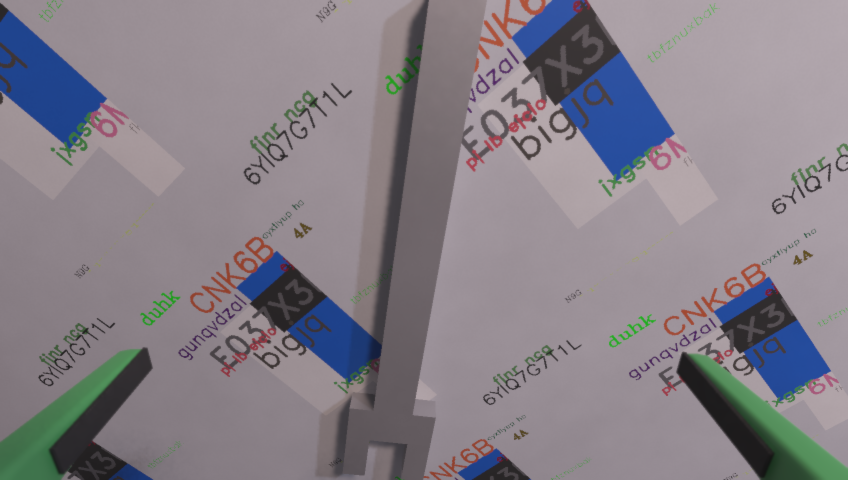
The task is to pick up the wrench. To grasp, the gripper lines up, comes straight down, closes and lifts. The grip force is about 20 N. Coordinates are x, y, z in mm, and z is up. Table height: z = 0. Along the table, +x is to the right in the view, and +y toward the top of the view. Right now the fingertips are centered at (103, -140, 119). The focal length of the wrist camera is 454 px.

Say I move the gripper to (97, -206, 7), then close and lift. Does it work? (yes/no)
yes

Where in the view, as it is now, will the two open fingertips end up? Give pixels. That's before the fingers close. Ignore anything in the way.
(301, 323) and (510, 325)

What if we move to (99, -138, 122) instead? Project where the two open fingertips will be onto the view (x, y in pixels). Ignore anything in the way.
(115, 358) and (664, 363)

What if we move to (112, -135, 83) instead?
(256, 252) and (642, 256)

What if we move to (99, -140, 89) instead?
(198, 281) and (597, 285)

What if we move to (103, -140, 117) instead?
(157, 349) and (672, 353)

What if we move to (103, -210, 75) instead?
(271, 446) and (564, 447)

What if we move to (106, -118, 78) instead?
(231, 181) and (623, 186)

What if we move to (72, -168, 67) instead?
(161, 327) and (474, 330)
